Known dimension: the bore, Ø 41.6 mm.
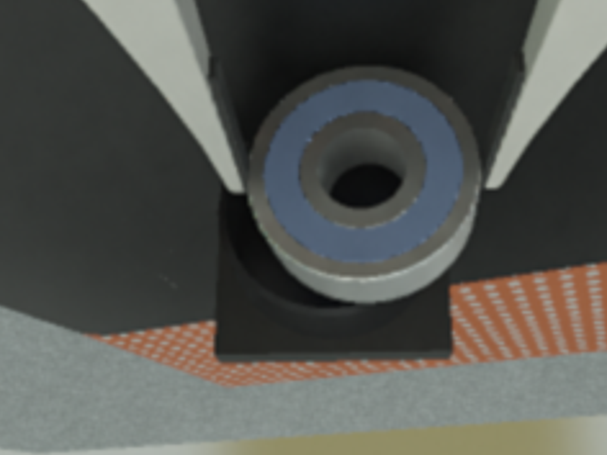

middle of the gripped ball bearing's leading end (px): (368, 199)
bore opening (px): (330, 209)
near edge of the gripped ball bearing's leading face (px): (372, 301)
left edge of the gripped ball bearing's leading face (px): (264, 206)
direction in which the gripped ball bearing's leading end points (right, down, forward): [0.09, 0.25, 0.96]
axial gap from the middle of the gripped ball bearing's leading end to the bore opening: 3.0 mm
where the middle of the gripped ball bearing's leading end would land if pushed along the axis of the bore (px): (367, 206)

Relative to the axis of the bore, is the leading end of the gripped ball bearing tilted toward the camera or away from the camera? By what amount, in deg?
away, 3 deg

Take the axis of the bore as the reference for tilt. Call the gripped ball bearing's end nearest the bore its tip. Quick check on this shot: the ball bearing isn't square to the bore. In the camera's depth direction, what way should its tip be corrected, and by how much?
Toward the camera, 3°

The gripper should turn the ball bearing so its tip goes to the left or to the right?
So the tip goes to the left.

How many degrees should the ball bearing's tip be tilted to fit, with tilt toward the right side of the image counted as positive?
-5°
